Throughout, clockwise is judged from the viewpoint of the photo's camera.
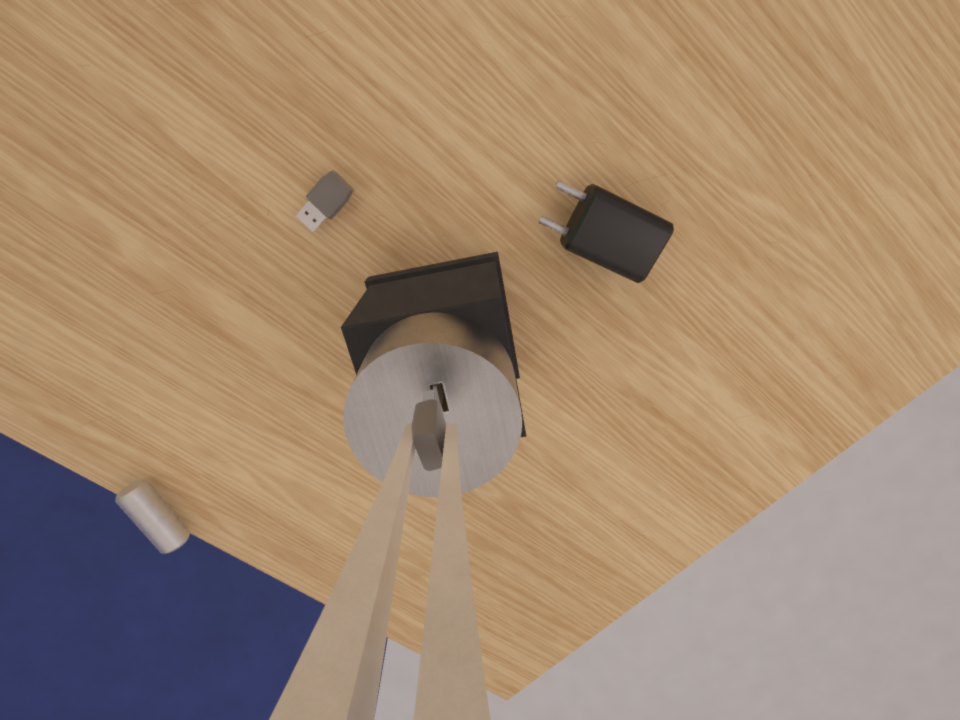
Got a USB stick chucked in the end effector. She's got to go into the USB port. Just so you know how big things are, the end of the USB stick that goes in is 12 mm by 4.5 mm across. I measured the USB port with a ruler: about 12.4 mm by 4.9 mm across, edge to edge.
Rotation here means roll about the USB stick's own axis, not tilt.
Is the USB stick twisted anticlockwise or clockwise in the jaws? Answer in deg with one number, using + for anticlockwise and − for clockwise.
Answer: 17
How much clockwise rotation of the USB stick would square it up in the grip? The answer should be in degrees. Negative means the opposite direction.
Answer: 17
